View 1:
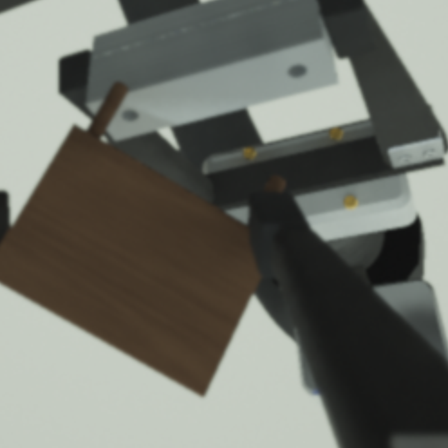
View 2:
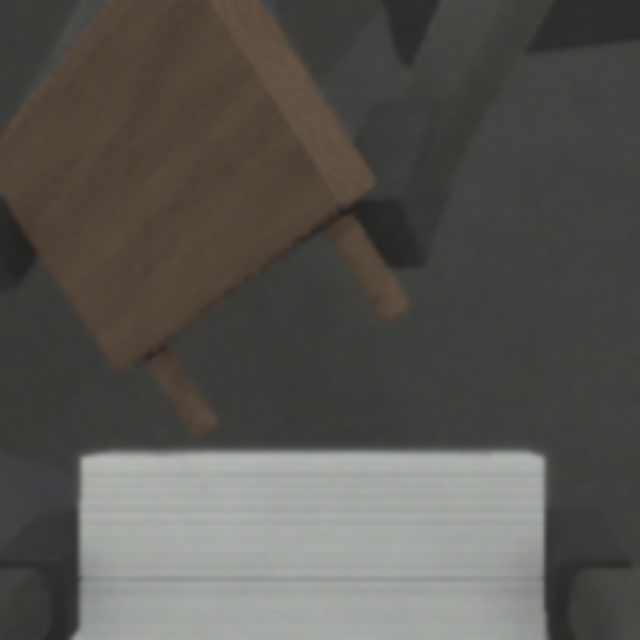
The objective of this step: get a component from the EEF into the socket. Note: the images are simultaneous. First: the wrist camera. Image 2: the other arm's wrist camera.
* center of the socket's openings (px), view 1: (210, 94)
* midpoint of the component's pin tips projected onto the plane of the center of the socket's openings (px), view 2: (294, 455)

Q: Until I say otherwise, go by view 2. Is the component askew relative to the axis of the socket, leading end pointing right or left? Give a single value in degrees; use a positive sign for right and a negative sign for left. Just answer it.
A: 33

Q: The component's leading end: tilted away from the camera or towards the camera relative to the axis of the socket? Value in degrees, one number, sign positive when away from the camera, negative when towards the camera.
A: 4

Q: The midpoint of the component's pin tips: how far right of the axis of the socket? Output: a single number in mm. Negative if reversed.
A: -2.9

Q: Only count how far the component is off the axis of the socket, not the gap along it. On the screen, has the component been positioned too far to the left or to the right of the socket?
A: It has been positioned too far to the left.
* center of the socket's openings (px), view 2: (316, 454)
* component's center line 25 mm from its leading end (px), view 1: (150, 227)

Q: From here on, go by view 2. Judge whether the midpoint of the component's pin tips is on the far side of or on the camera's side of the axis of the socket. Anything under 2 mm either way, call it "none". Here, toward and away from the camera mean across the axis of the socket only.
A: none
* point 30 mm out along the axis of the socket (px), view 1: (214, 202)
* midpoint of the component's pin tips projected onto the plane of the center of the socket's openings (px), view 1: (200, 99)
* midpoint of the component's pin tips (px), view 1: (201, 132)
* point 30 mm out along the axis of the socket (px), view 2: (316, 232)
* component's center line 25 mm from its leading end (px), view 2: (192, 222)
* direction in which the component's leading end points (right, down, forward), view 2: [0.54, 0.84, 0.07]

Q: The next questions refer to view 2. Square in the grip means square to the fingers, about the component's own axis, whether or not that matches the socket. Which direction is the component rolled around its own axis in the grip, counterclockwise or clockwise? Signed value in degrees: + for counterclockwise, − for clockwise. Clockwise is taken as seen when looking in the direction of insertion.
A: -14

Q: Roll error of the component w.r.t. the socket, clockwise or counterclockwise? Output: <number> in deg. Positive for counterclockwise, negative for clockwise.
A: -42
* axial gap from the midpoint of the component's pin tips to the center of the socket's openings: 9.9 mm
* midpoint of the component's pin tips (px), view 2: (294, 381)
